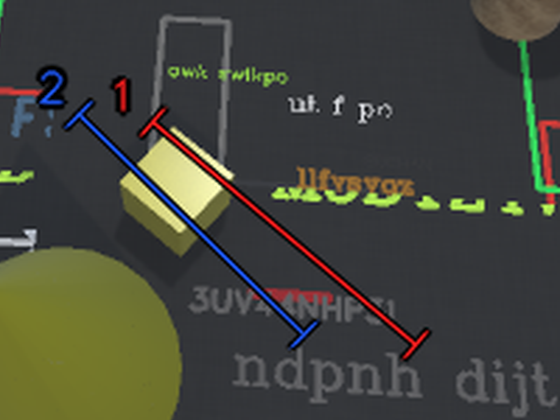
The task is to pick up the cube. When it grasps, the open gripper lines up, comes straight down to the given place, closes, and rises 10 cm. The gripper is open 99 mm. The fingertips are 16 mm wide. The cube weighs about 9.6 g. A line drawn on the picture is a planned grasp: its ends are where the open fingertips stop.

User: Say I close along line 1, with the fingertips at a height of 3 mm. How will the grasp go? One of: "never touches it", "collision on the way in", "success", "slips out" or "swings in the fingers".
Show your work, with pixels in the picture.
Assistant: Open fingertips: (152, 122) and (415, 344)
Way in: clear.
The fingers overlap it by 19 mm from their tips.
They meet a corner or a slope.
That's too steep for friction to hold.
Answer: slips out
